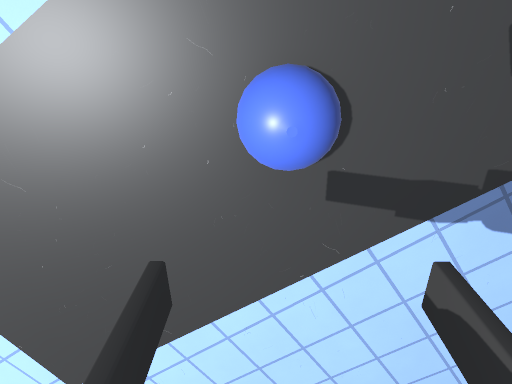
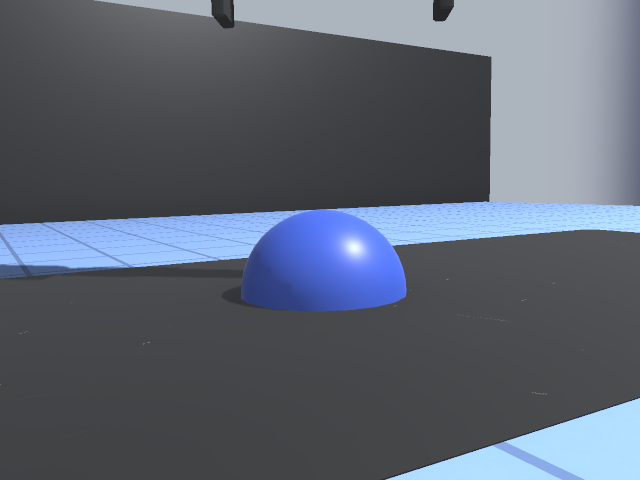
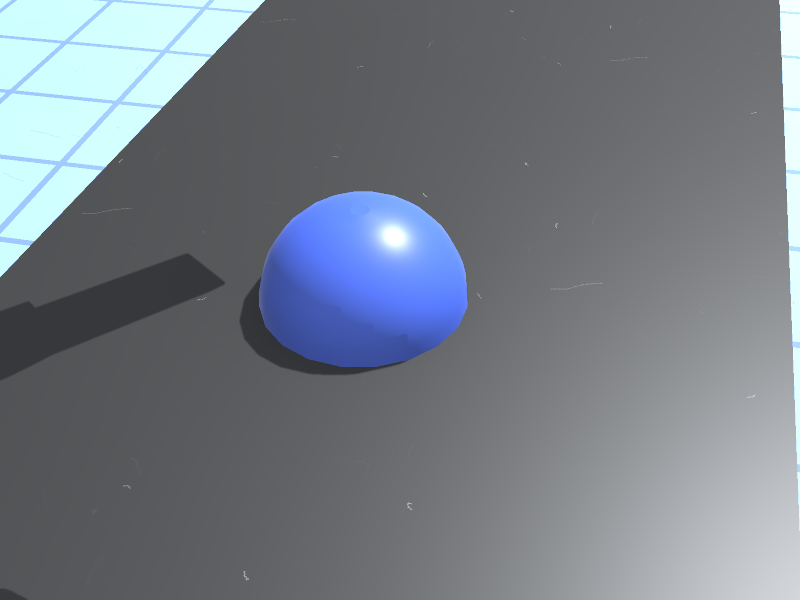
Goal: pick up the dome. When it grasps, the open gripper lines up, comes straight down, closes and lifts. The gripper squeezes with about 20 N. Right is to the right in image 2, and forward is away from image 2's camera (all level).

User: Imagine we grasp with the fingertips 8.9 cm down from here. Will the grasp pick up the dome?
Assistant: No.
